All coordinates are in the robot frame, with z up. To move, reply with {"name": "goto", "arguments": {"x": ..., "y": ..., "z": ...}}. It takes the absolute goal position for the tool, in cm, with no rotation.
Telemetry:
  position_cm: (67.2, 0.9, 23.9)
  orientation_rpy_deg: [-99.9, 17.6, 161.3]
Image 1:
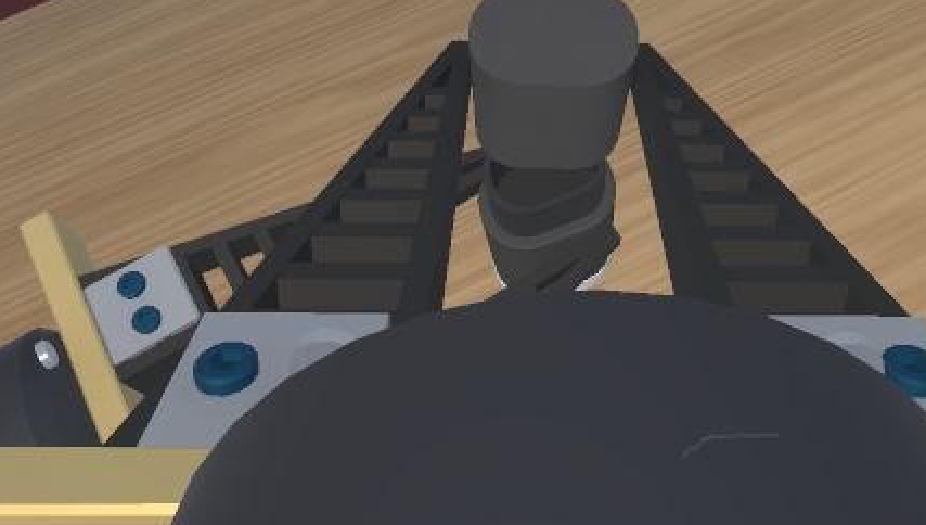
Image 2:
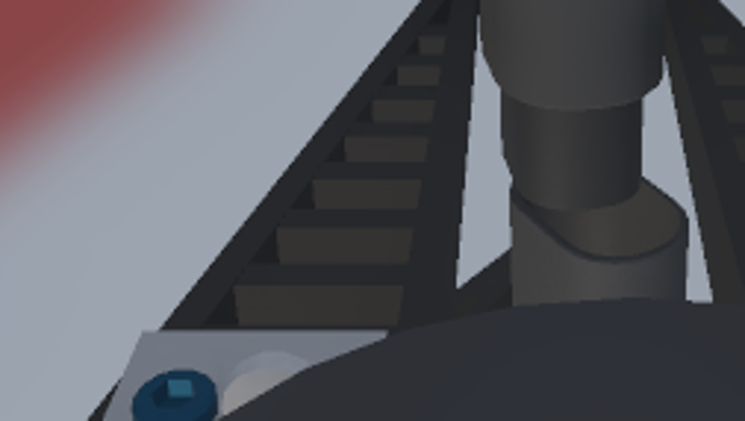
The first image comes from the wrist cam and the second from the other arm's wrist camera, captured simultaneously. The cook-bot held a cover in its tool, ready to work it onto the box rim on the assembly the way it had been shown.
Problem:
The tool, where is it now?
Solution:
(67.2, 0.9, 23.9)
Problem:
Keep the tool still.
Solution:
{"name": "goto", "arguments": {"x": 67.2, "y": 0.9, "z": 23.9}}
